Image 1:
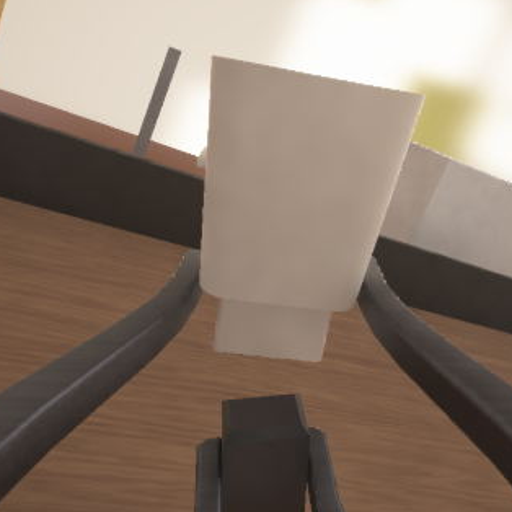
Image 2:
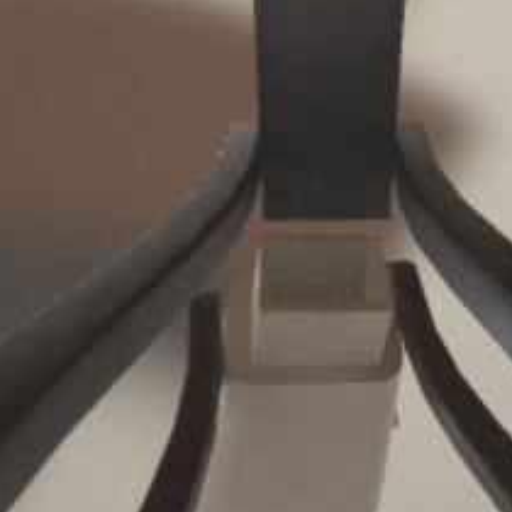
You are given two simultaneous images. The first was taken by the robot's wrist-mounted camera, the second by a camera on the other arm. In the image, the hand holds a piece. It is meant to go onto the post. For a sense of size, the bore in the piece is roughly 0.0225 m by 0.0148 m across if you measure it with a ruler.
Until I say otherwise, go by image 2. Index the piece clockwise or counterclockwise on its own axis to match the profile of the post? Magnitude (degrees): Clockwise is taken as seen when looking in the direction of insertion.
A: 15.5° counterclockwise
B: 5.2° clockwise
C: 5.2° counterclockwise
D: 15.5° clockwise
C
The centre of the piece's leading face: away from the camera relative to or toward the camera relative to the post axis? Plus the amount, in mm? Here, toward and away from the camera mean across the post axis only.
2.4 mm away
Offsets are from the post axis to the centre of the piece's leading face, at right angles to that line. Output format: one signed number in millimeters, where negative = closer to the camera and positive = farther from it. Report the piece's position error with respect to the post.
2.4
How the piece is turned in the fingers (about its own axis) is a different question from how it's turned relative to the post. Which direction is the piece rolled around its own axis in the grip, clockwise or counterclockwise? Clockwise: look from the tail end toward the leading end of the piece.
Counterclockwise
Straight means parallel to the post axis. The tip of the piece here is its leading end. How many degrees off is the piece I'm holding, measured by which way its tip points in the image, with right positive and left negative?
7.6°
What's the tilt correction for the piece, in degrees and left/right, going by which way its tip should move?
7.6° left
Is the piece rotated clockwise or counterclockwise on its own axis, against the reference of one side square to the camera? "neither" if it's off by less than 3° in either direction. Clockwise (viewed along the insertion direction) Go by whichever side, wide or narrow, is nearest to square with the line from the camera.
Clockwise
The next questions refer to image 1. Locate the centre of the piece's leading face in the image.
(266, 333)
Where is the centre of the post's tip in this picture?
(264, 411)
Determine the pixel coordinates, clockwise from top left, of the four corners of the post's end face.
(229, 399), (294, 393), (301, 423), (230, 431)
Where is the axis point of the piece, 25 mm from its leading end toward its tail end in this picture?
(283, 245)
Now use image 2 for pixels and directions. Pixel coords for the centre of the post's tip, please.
(327, 198)
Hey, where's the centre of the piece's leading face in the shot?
(325, 269)
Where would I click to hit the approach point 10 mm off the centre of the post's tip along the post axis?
(326, 236)
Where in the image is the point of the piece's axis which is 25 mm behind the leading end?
(309, 348)
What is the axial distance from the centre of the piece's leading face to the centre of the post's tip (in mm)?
21.9
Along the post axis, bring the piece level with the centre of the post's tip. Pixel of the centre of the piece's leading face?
(326, 188)
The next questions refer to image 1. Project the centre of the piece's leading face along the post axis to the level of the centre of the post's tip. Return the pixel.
(263, 404)
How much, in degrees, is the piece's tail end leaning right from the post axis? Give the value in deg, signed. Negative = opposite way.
7.5
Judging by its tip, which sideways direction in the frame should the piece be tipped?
Right
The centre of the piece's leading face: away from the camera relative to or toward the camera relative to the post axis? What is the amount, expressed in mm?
2.4 mm away
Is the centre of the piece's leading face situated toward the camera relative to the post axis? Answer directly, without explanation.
No
